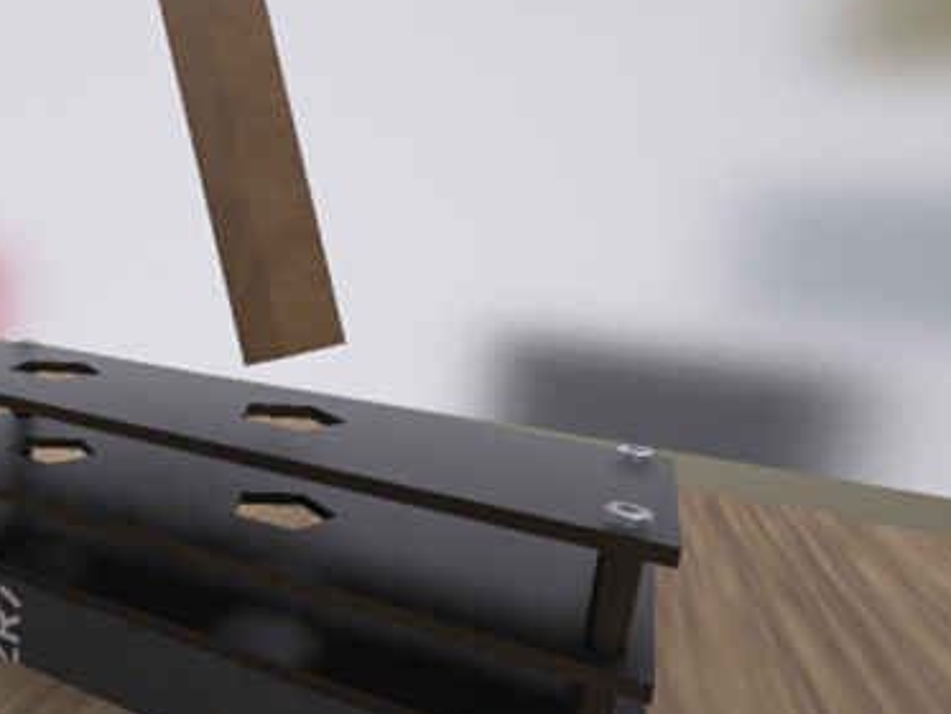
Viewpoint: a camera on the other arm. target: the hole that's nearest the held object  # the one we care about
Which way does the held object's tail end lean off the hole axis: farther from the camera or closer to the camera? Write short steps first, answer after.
If it were straight, the held object would be seen about 81° from end-on
It's seen about 89° from end-on
Its tail end leans 89 - 81 = 8° farther from the camera, so its bottom points closer to the camera
=> Farther
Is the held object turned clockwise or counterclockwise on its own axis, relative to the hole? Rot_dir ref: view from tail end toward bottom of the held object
Clockwise
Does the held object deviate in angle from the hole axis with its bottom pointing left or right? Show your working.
Bottom at (297, 354)
50 mm back along its center line: (229, 64)
If it were straight, that would be at (328, 40)
The difference has a component of 98.9 px left
At about 6.17 px/mm, that's 98.9 / 6.17 = 16.0 mm
Its tail end leans asin(16.0 / 50) = 19° that way, so its bottom points right
=> Right
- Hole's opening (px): (290, 415)
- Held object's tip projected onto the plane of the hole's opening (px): (291, 415)
